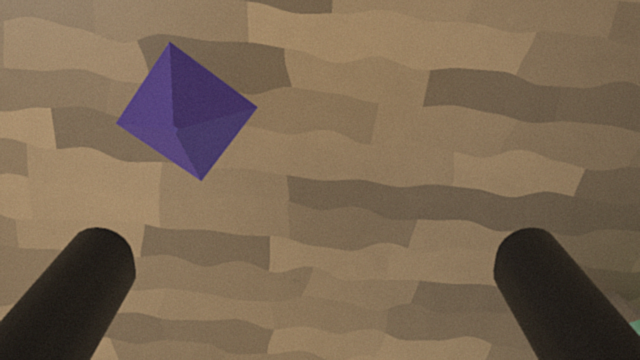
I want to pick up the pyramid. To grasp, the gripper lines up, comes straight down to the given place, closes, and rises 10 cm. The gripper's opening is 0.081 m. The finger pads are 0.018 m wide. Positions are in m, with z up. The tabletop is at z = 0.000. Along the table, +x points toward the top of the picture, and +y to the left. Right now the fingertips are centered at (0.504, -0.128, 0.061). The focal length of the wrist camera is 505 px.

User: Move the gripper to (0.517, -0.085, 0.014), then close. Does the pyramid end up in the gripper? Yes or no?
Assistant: No

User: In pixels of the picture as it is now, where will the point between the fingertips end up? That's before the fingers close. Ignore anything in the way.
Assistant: (170, 139)

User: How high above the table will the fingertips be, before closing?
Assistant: 0.014 m

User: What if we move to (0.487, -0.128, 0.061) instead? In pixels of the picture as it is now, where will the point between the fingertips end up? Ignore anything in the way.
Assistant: (315, 321)

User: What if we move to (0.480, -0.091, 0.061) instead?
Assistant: (163, 345)

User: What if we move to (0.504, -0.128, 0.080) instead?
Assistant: (315, 314)

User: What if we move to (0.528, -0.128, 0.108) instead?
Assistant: (314, 300)
